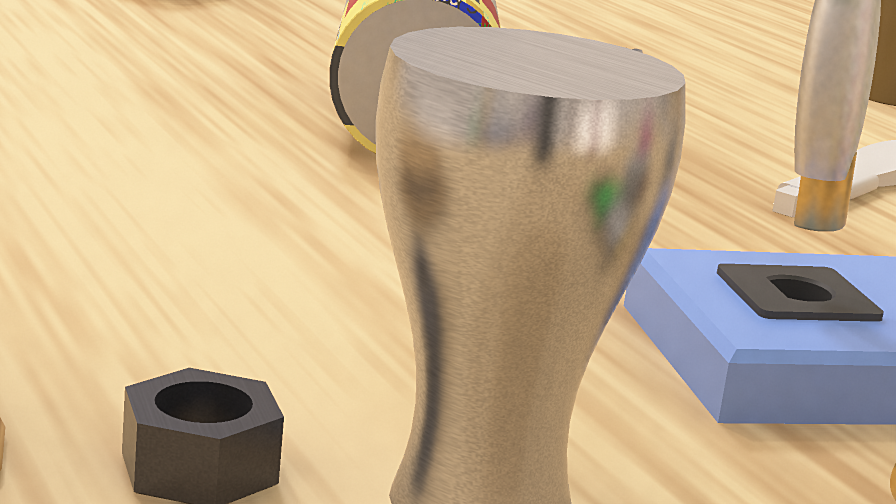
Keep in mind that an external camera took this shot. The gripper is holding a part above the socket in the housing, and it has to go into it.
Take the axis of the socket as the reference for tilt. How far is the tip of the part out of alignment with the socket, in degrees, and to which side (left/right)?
2 degrees, right

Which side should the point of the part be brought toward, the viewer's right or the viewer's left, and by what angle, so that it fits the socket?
The viewer's left, 2°

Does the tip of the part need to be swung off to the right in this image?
No.
